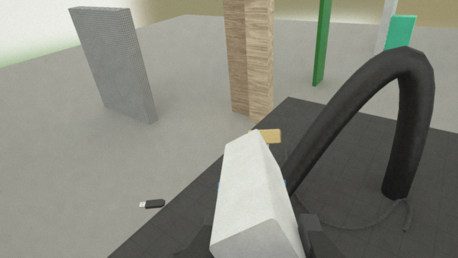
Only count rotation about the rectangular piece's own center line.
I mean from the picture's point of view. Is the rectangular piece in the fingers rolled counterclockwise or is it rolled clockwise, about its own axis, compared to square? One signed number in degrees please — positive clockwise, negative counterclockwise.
-30.5

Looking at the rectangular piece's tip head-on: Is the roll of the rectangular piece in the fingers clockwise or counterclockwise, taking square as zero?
clockwise
